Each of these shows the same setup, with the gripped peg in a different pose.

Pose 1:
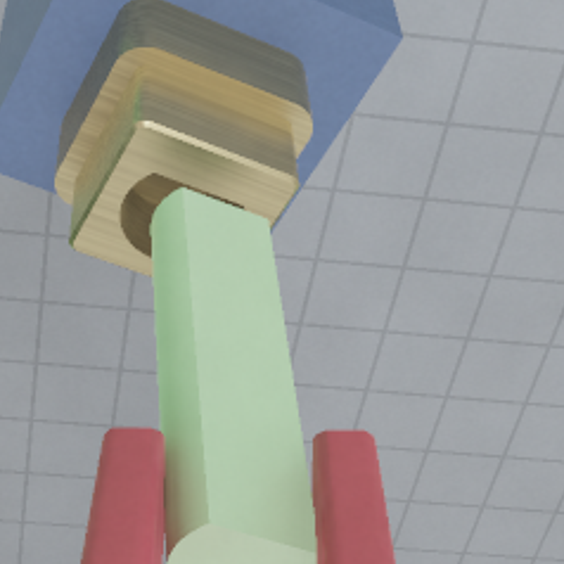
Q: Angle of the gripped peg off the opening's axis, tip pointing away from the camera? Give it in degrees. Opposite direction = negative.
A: -1
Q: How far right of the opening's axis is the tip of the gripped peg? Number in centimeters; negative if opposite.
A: 0.24
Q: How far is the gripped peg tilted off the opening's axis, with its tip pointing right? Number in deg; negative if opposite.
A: -3
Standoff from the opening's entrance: 0.67 cm

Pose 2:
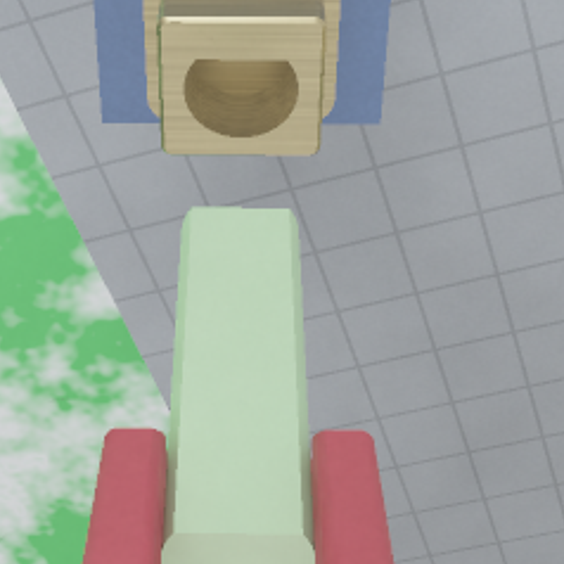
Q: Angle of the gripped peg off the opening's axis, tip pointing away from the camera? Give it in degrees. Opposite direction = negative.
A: 0
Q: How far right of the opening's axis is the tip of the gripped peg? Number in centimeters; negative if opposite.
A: 0.00
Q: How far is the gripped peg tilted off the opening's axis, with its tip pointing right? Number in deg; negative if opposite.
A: 0
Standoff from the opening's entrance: 2.32 cm

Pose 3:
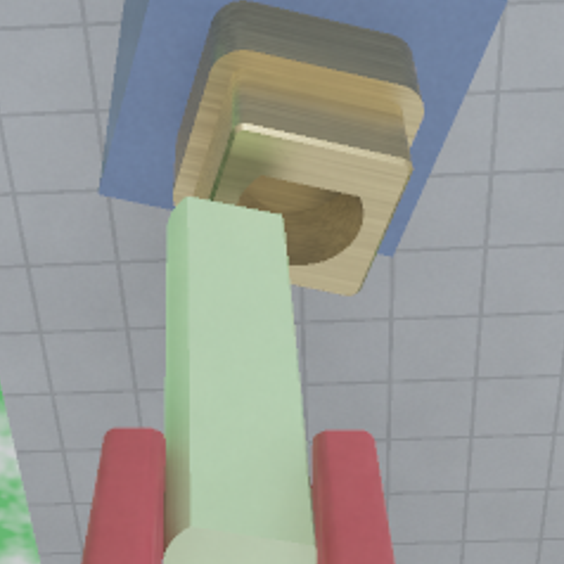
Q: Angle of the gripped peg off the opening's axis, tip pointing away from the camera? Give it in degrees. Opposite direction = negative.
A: -1
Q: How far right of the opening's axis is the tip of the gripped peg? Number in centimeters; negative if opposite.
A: -0.66
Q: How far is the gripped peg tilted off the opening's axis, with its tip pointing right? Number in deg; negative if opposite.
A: -2
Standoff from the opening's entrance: 0.48 cm

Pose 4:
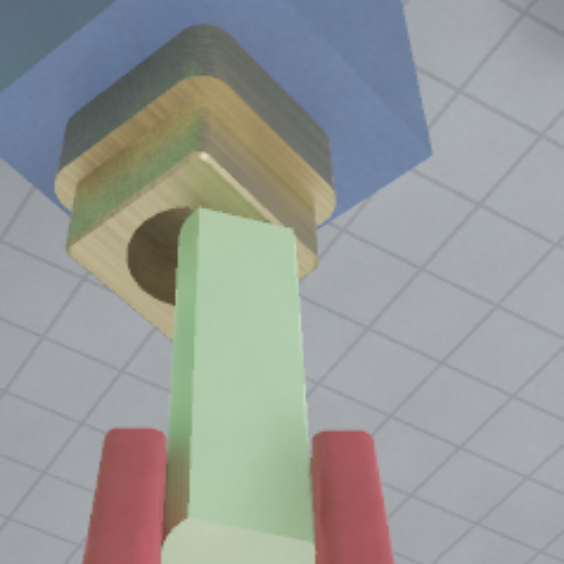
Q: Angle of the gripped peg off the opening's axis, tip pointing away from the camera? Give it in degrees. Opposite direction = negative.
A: 2
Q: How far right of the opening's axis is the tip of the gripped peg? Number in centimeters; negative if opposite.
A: 0.39
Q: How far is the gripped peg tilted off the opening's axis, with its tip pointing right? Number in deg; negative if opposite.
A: 0
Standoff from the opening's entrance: 0.03 cm

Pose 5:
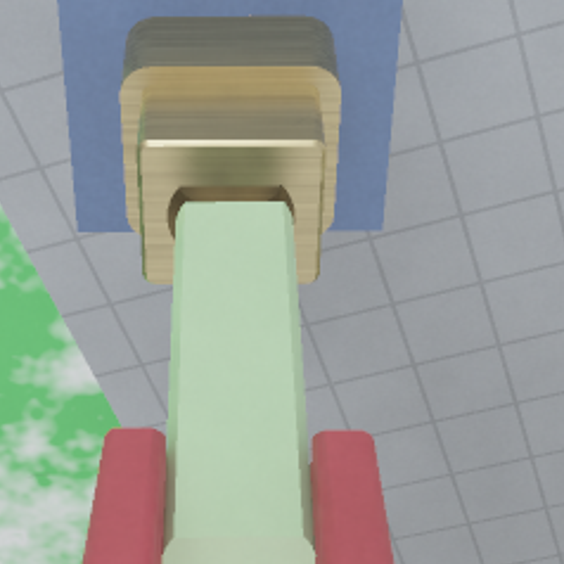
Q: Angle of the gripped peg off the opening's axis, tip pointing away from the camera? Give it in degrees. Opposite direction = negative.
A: -2
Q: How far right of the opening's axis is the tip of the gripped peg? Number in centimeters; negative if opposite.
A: 0.03
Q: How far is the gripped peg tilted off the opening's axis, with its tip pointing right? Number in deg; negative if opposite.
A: 0
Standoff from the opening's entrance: 0.48 cm

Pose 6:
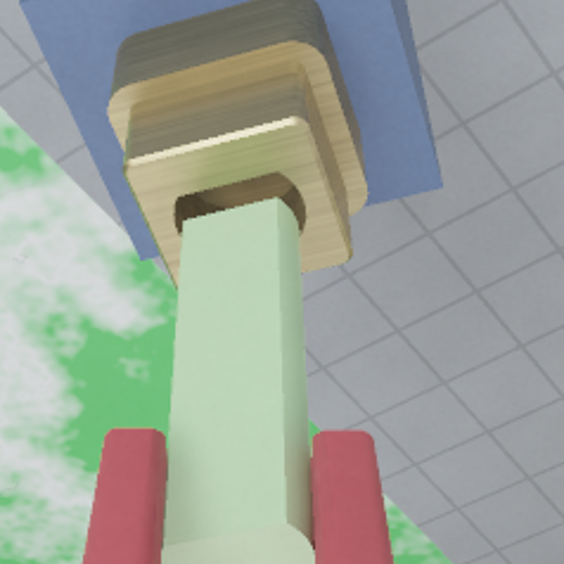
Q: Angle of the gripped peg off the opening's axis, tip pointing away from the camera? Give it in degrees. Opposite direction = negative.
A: 0
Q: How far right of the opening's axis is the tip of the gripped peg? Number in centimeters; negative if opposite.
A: 0.01
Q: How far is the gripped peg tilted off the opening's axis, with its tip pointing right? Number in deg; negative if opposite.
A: 0
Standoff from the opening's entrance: 0.17 cm

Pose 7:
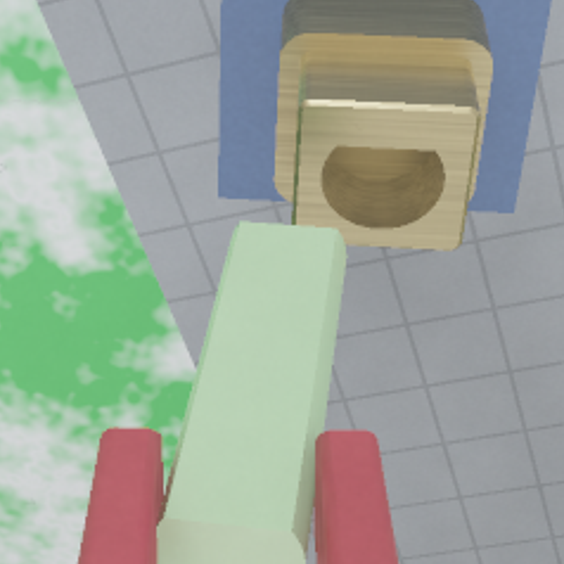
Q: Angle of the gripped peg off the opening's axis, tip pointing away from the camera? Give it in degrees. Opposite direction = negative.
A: 3
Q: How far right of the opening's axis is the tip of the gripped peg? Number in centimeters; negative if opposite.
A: -0.86
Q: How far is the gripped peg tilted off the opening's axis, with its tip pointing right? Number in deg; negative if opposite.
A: 5
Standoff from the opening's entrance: 1.19 cm

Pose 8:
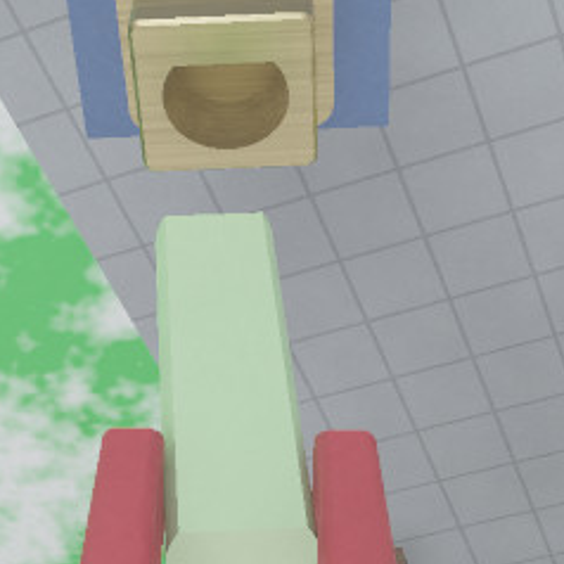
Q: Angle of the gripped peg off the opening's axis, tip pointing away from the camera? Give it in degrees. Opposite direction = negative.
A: 2
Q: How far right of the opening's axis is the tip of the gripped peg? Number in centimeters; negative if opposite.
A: -0.07
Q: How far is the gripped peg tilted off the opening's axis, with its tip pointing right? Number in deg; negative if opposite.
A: -4
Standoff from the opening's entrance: 1.24 cm
